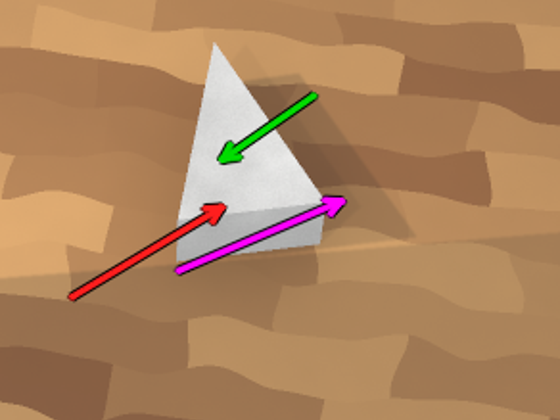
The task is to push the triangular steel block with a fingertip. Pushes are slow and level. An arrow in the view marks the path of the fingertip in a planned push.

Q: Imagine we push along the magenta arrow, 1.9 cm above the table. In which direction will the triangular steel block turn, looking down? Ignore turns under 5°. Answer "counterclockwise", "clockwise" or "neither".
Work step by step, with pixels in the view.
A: The push goes from (178, 270) to (341, 201).
In the view, it goes mostly right.
The center of mass is at (237, 173). Projected to the push's height, it's at (237, 166).
The push's line passes below the center of mass.
Pushing right, below the center of mass, turns it counterclockwise.
Answer: counterclockwise
